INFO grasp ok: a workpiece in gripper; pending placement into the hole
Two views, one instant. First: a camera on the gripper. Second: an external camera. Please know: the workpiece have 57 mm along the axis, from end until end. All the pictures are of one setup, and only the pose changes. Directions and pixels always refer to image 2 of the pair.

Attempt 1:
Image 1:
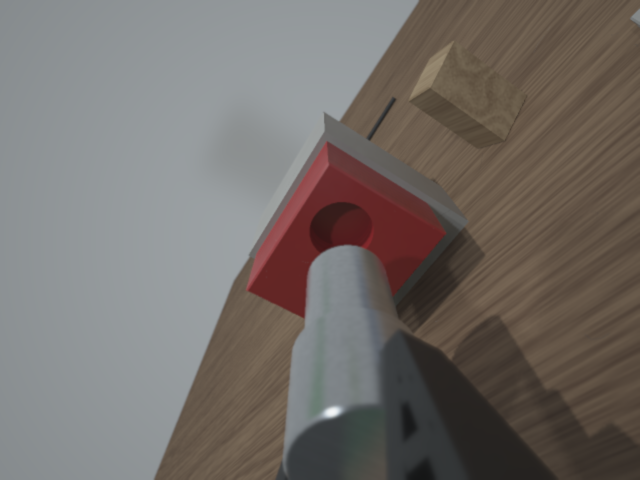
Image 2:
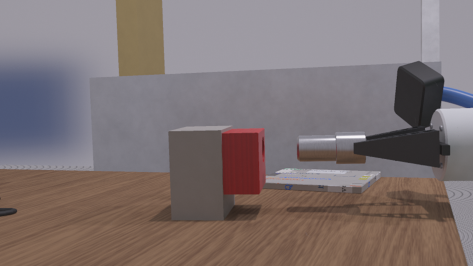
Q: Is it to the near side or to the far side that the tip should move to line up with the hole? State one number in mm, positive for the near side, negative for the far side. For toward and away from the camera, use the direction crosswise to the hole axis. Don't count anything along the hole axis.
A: 0.0

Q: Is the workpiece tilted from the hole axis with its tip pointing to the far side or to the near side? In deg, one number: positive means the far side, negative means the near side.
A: 0

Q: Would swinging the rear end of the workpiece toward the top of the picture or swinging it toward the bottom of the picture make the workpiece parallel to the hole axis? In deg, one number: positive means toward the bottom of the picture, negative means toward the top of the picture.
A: 0

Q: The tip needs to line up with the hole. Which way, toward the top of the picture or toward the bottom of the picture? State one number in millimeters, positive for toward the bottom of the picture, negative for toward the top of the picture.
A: 0.0
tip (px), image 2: [297, 148]

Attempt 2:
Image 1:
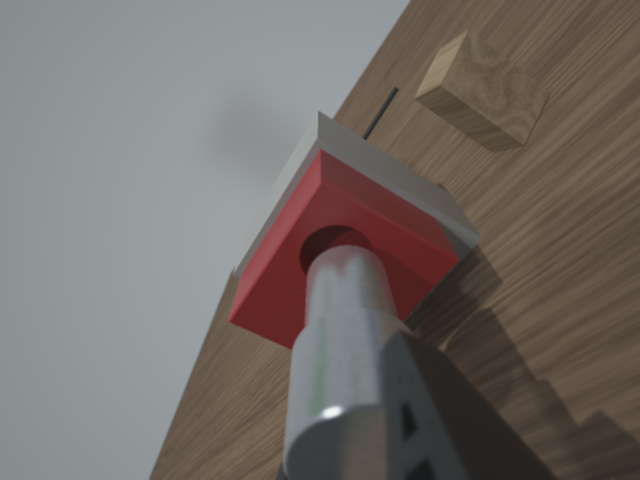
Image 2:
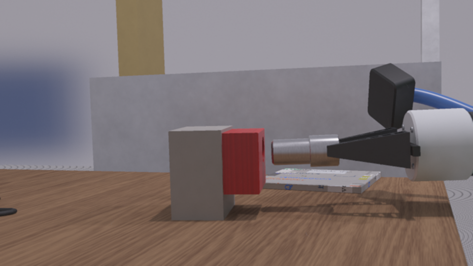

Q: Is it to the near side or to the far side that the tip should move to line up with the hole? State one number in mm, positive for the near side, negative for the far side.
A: 0.3

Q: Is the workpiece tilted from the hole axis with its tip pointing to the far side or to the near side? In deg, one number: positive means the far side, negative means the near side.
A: -2

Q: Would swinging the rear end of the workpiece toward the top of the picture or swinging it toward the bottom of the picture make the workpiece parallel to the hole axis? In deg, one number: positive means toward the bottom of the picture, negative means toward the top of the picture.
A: 1

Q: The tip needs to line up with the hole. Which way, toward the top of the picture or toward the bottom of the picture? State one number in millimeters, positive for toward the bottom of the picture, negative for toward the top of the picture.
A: -3.0
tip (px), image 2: [271, 152]

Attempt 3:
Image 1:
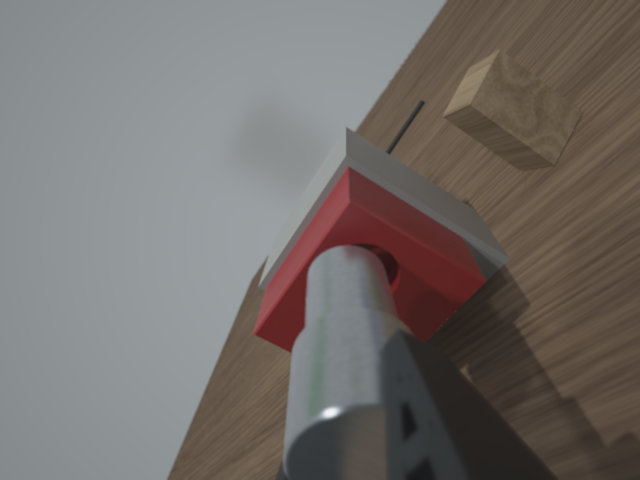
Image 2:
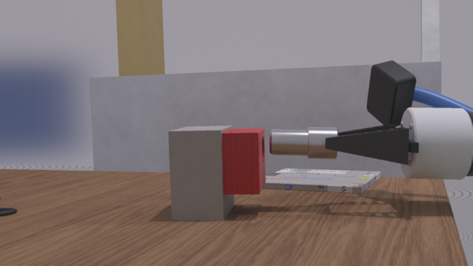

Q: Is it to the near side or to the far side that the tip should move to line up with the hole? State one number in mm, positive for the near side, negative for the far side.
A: -0.2

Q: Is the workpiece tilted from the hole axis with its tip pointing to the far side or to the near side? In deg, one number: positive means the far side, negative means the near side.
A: -3

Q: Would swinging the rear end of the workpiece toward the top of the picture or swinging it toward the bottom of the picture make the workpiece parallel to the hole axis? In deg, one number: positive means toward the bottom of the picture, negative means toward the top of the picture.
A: -2

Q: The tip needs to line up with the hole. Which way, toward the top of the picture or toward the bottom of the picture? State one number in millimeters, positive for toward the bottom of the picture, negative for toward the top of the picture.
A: 6.2
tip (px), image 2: [269, 142]
